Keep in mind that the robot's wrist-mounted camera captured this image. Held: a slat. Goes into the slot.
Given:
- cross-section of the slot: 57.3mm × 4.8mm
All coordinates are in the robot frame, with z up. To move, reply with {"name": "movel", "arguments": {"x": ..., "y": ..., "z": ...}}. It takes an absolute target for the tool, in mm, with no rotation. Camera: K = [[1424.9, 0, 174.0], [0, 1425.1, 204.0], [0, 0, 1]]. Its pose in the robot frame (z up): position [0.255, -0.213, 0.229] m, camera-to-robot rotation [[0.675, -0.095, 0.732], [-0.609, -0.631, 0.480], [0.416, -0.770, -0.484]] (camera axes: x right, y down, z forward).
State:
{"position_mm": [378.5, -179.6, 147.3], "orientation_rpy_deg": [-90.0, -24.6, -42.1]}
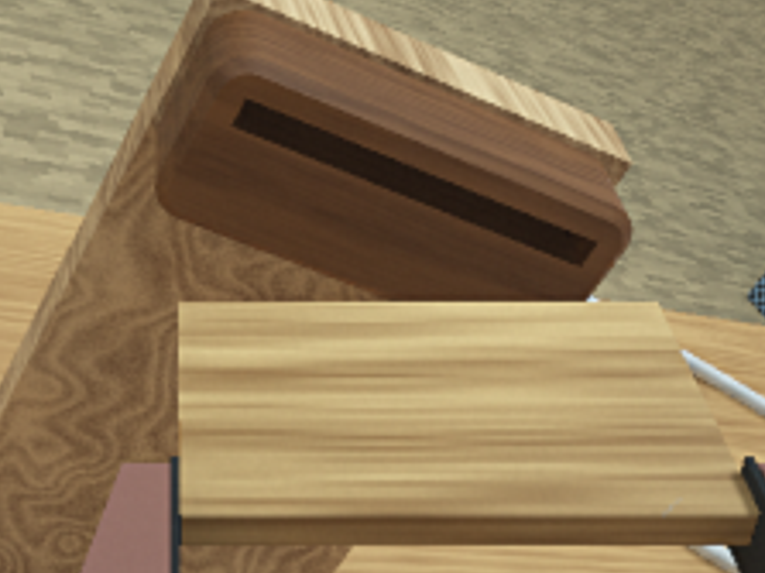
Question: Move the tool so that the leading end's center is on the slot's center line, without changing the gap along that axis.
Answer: {"name": "movel", "arguments": {"x": 383.6, "y": -184.2, "z": 146.6}}

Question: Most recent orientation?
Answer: [-90.0, -24.6, -42.1]
